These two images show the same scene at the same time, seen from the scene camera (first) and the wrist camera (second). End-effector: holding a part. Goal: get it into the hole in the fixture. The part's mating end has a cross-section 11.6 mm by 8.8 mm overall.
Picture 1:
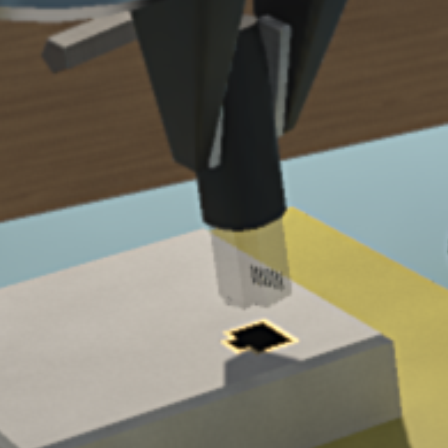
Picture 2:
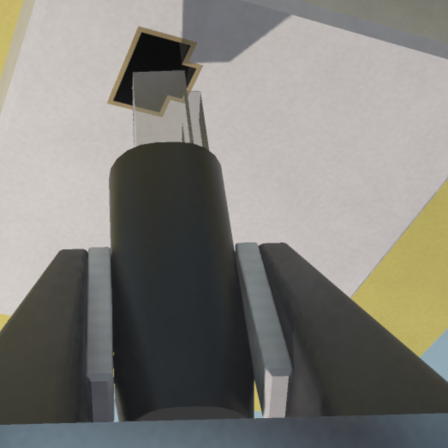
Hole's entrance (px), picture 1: (260, 337)
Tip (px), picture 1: (255, 296)
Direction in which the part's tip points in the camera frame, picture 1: [0.09, 0.94, 0.33]
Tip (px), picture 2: (157, 106)
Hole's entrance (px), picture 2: (150, 73)
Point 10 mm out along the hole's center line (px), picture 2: (154, 118)
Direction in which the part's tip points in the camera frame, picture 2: [-0.01, -0.71, 0.70]
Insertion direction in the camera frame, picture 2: [-0.01, -0.71, 0.70]
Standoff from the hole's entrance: 8 mm
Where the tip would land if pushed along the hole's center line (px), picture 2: (154, 69)
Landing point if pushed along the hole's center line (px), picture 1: (261, 338)
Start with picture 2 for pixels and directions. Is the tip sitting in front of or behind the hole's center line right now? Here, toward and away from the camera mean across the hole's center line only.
In front
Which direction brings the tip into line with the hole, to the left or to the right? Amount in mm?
Left, 1 mm
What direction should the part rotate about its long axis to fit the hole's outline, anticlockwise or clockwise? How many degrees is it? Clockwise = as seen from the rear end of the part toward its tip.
Clockwise, 20°
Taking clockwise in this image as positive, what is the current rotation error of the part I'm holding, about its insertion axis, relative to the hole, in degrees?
-20°
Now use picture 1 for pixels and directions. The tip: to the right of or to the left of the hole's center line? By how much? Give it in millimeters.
0 mm
